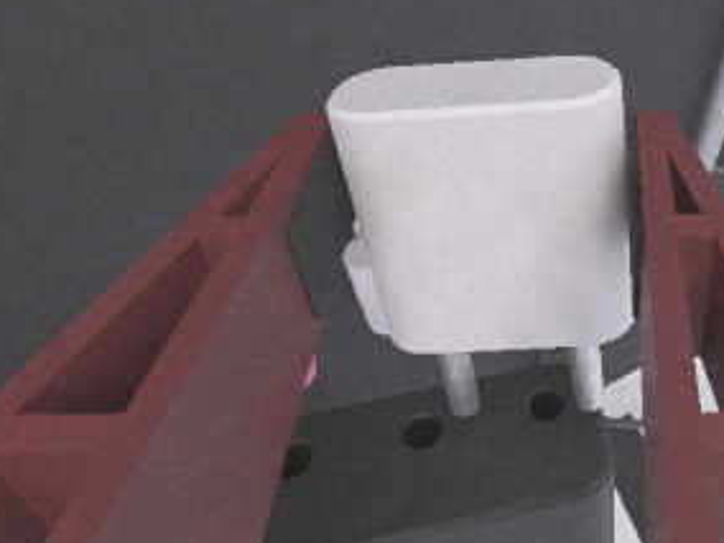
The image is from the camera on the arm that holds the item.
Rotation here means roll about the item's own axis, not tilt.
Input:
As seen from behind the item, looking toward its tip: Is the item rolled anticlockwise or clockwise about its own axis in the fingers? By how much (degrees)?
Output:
0°
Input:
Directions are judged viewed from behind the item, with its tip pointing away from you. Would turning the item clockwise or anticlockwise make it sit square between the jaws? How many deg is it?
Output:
0°
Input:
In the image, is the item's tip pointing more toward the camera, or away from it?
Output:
away
